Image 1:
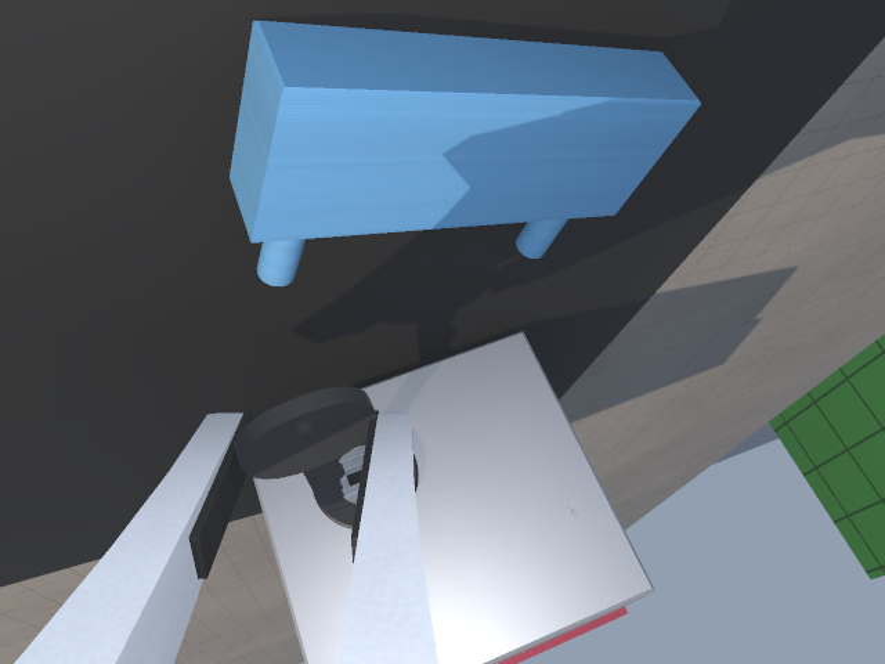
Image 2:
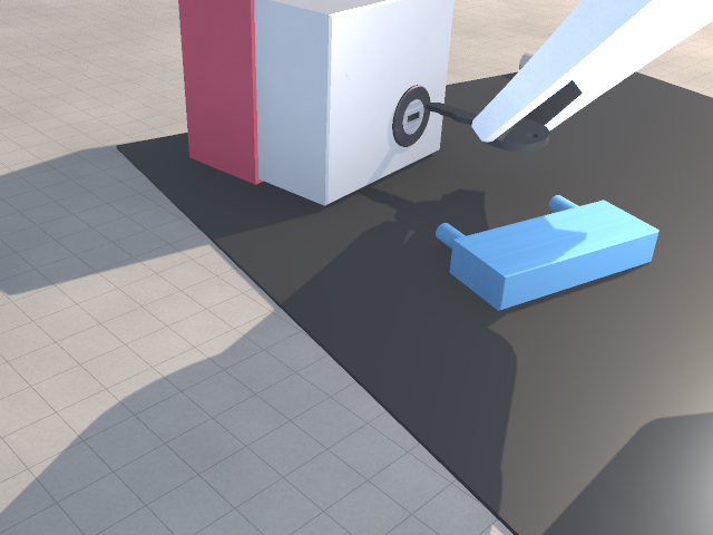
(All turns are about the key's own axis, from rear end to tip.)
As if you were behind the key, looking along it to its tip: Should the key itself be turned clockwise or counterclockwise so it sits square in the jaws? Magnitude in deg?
clockwise, 24.3°
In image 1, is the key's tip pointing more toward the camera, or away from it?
away
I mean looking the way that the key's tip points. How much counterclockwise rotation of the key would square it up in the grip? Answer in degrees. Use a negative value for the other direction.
-24.3
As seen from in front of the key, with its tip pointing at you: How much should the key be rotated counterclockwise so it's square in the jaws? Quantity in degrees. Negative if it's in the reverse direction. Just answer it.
24.3
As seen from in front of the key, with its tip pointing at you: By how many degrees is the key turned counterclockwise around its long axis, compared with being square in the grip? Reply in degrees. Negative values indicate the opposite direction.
-24.3
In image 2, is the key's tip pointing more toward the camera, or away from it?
away
